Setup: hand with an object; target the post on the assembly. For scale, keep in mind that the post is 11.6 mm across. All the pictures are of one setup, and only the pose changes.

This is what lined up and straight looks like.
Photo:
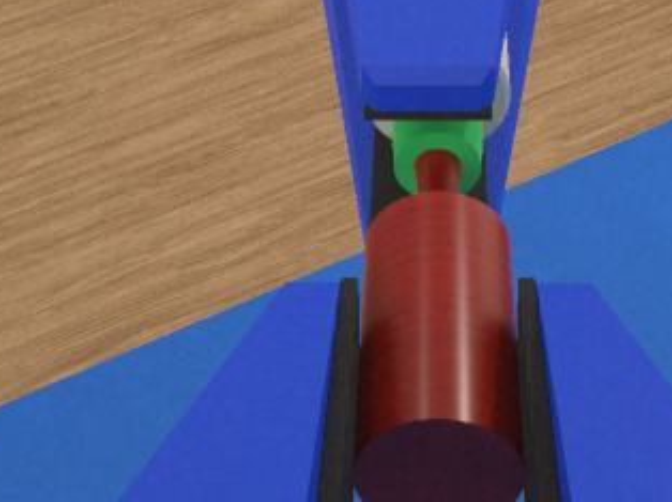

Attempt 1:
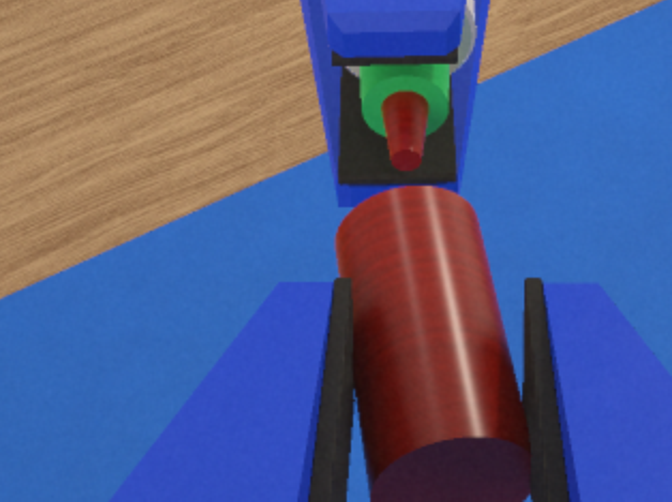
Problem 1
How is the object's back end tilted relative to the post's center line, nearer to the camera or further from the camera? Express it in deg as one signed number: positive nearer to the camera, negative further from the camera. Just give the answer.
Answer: -2
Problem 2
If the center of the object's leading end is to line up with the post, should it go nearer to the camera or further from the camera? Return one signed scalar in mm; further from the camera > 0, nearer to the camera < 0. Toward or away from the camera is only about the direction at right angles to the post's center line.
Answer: -2
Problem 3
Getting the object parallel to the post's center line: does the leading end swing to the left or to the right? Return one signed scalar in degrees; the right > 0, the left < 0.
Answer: 8

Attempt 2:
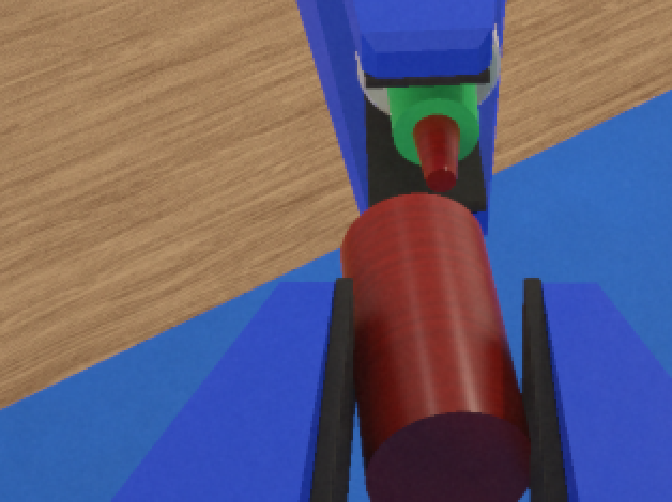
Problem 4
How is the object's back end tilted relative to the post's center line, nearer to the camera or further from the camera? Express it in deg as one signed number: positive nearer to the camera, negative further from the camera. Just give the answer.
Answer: 1
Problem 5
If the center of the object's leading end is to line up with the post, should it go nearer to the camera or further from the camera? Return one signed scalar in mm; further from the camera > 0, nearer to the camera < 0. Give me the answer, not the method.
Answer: -2
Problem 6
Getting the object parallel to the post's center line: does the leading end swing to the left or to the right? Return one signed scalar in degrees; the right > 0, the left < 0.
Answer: 4

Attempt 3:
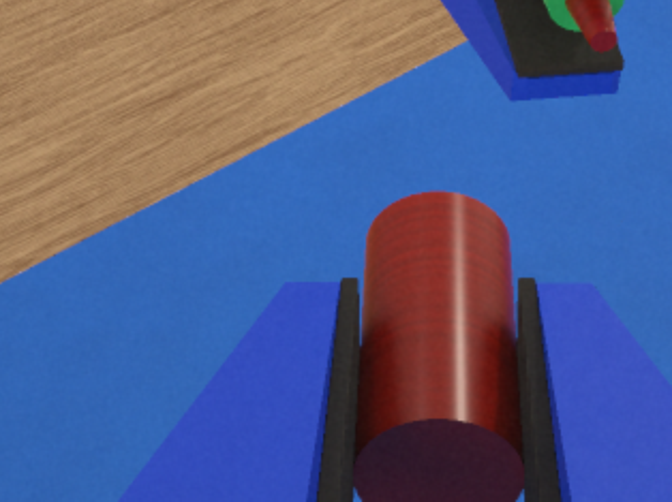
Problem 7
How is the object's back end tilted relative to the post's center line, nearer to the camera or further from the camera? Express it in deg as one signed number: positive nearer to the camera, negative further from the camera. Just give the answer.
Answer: 6
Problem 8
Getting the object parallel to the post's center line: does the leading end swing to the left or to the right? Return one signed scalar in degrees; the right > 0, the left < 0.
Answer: -8
